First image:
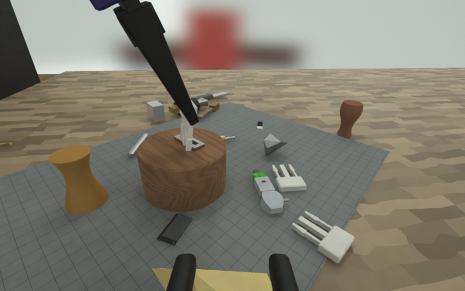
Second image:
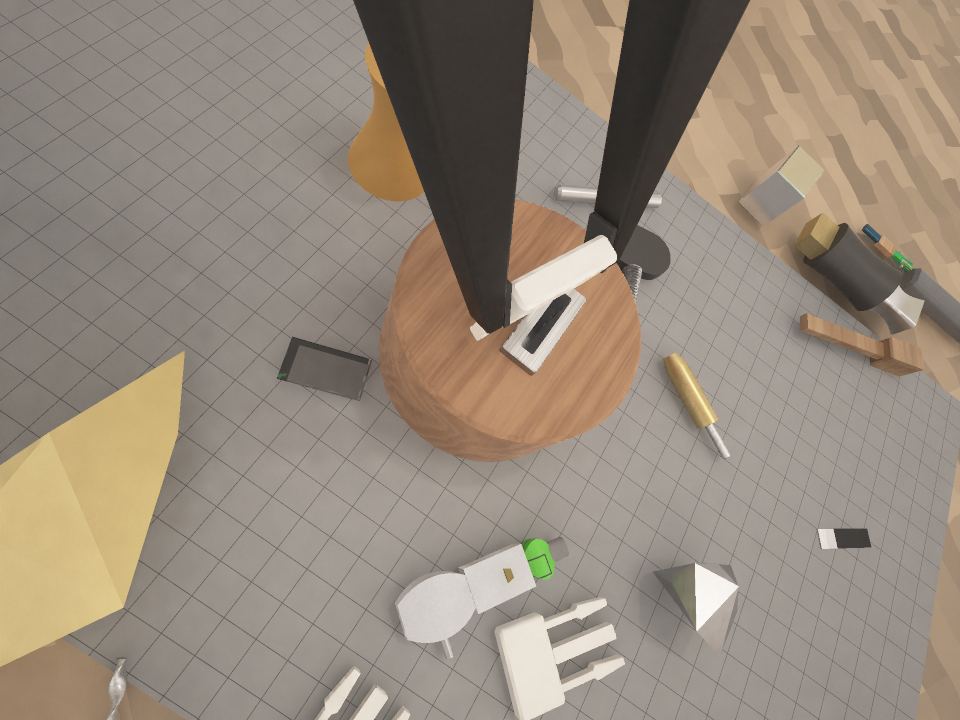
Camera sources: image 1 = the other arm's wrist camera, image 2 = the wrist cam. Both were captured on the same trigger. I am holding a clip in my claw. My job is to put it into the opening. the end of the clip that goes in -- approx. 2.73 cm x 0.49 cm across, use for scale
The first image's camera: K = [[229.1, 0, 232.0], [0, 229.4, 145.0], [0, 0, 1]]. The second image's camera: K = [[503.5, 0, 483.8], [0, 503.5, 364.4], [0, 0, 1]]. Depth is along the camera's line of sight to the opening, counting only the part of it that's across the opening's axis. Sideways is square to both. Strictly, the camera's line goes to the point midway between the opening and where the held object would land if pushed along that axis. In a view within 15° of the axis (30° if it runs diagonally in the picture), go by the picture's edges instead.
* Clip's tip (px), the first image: [185, 144]
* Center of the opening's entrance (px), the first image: [188, 139]
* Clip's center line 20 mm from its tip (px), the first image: [186, 126]
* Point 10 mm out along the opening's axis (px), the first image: [188, 131]
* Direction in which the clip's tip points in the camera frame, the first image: [-0.16, 0.86, 0.48]
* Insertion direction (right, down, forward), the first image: [-0.03, 0.88, 0.48]
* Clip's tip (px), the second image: [503, 317]
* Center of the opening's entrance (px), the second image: [547, 321]
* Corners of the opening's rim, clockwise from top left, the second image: [560, 289], [572, 299], [532, 355], [520, 345]
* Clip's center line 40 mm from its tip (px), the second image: [556, 277]
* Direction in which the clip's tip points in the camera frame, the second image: [-0.30, 0.16, 0.94]
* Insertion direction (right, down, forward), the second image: [-0.29, 0.30, 0.91]
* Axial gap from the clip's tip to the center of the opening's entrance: 4 mm
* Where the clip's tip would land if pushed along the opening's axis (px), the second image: [500, 321]
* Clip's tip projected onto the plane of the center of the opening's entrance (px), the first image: [185, 147]
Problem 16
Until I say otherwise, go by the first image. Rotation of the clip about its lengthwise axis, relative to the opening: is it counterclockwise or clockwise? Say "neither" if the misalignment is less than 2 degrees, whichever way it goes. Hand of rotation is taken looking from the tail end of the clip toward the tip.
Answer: Clockwise
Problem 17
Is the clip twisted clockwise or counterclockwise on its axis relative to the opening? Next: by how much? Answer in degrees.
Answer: Clockwise, 21 degrees
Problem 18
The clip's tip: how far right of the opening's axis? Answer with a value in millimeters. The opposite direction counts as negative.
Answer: -4
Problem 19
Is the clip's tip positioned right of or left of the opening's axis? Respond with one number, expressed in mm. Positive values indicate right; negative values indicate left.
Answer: -4
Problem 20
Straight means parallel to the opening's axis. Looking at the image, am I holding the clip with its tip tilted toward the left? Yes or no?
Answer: Yes
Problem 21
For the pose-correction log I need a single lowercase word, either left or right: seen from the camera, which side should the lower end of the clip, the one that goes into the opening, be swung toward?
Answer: right
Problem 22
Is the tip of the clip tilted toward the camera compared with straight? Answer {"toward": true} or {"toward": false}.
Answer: {"toward": false}
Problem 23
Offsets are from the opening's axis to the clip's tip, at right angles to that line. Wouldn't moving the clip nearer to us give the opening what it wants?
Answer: No
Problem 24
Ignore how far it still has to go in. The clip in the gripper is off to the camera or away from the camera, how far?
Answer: To the camera, 17 mm.
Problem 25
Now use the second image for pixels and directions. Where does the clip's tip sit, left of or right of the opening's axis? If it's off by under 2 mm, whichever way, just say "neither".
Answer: Left
